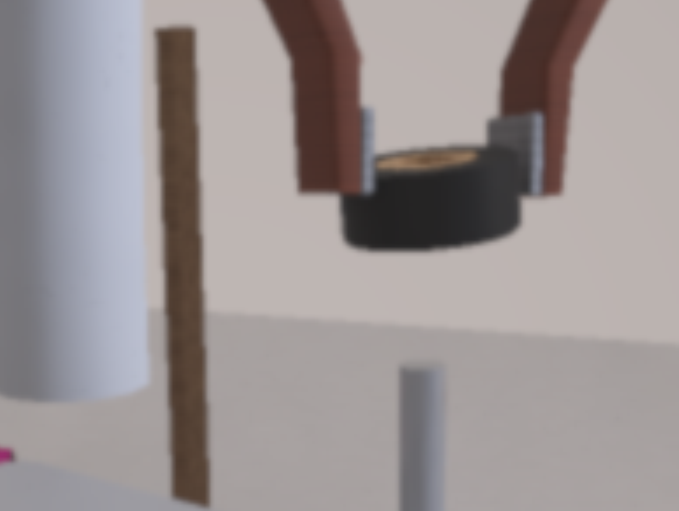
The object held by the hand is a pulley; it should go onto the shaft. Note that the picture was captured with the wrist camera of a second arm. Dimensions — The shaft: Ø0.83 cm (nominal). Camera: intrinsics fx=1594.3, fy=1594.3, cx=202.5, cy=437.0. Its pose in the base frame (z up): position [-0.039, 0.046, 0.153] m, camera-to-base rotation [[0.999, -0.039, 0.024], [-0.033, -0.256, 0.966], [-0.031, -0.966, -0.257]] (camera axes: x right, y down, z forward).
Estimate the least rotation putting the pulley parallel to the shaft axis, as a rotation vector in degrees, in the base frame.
[-2, 5, 0]
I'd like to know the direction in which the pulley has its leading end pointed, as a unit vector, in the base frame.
[0.08, 0.04, -1.00]
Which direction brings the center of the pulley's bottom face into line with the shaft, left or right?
Left
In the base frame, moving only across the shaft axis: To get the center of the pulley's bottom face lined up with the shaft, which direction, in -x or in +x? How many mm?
5 mm -x
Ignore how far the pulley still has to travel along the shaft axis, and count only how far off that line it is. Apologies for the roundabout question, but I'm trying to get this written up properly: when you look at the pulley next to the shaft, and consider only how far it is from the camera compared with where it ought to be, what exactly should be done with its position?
Move it closer to the camera
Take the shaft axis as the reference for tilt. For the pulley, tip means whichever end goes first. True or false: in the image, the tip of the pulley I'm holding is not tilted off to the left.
True
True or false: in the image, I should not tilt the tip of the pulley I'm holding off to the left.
False
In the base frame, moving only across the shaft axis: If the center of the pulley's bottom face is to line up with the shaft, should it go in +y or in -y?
-y
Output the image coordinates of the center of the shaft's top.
[422, 364]
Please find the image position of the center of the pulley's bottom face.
[431, 234]
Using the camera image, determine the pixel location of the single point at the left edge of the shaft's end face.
[399, 364]
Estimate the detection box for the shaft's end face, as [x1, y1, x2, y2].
[399, 359, 446, 369]
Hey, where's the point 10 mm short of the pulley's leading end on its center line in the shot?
[427, 181]
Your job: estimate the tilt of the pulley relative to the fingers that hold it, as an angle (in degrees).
12
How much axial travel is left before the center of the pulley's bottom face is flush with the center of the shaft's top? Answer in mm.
20 mm
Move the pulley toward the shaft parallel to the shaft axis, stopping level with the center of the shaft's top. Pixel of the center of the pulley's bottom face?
[431, 339]
